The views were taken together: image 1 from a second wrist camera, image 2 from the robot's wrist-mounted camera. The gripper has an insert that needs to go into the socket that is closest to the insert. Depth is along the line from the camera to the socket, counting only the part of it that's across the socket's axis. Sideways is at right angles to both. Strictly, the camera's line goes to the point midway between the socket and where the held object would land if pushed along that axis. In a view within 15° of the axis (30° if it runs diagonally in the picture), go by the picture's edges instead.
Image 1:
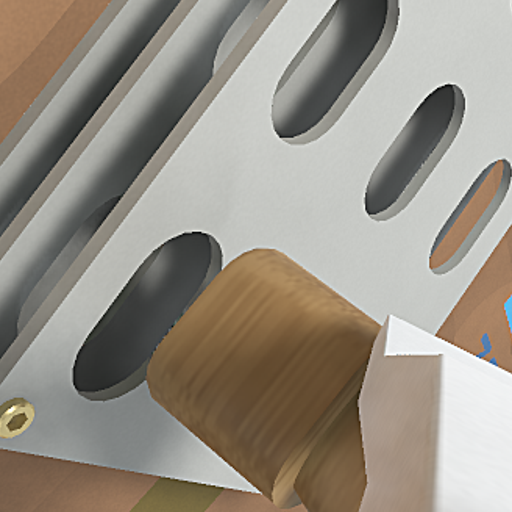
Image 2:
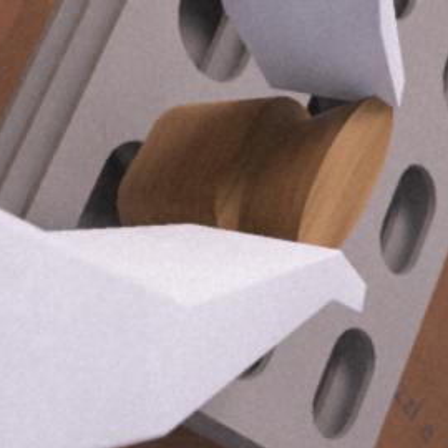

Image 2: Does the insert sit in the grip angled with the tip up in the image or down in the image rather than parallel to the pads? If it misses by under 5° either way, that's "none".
none
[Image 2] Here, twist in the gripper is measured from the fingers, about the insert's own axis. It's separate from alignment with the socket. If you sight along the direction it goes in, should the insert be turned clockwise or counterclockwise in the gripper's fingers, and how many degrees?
Counterclockwise, 21.4 degrees
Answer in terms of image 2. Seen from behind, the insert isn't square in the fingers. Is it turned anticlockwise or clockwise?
clockwise
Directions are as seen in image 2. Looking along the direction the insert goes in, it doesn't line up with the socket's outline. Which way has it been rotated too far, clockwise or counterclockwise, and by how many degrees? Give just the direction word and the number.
clockwise 4.9
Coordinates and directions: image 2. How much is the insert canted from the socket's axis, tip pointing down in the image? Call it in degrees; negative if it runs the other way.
-1.2
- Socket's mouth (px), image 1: x=151, y=316
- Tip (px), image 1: x=216, y=322
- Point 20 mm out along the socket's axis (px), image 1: x=235, y=381
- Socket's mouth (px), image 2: x=131, y=220
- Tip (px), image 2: x=169, y=180
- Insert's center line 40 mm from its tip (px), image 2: x=320, y=180
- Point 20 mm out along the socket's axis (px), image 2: x=194, y=221
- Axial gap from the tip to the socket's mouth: 14 mm
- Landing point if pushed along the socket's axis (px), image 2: x=126, y=181
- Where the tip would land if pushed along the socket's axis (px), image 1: x=158, y=279
